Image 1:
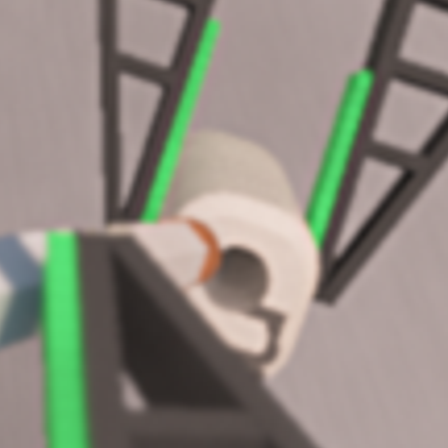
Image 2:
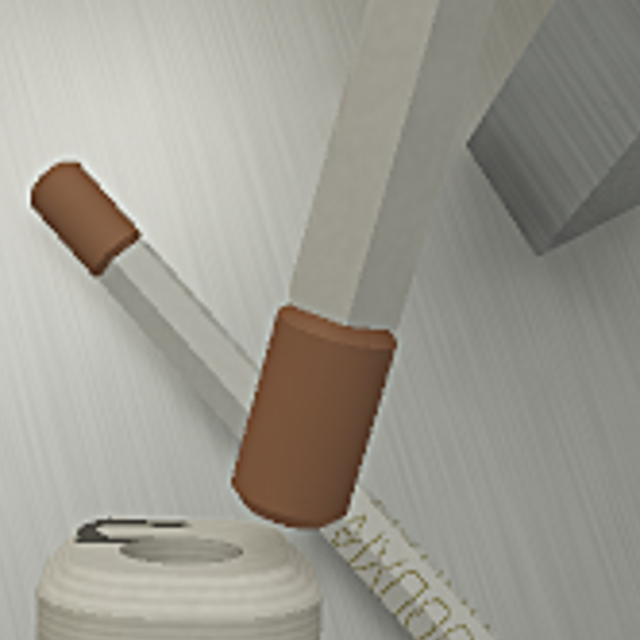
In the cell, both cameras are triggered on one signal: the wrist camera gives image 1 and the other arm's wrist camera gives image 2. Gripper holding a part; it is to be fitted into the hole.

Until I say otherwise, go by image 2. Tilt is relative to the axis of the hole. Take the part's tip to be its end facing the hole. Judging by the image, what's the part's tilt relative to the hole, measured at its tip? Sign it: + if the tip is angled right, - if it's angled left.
-13.4°

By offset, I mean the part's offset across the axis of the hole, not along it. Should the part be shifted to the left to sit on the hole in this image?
Yes

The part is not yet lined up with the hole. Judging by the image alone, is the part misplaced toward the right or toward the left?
Toward the right

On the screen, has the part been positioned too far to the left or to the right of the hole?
It has been positioned too far to the right.

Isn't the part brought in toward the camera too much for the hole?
Yes

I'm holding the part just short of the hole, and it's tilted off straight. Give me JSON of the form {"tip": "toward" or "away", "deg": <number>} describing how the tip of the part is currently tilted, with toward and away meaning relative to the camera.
{"tip": "away", "deg": 8.7}

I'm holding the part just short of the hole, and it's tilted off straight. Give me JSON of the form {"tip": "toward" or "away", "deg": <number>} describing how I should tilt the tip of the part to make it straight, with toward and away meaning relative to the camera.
{"tip": "toward", "deg": 8.7}

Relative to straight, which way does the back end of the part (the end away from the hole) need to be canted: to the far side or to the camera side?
Far side
